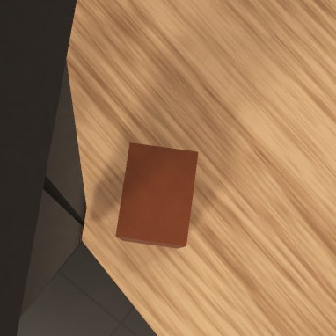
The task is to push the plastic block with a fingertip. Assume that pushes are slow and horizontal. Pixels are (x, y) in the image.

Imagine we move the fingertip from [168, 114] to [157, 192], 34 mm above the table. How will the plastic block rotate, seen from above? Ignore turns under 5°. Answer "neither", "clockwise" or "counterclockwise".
neither
